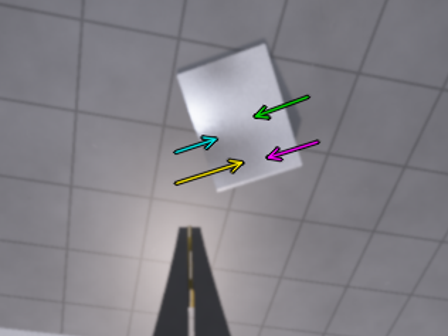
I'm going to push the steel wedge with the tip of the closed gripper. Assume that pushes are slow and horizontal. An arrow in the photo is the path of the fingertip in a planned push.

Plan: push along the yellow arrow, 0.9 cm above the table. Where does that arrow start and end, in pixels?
From [176, 183] to [241, 162]

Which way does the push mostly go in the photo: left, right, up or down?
right

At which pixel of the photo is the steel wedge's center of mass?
[243, 131]

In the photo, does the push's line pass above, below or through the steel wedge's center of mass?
Below it

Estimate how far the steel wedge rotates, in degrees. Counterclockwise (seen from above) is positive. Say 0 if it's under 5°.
23
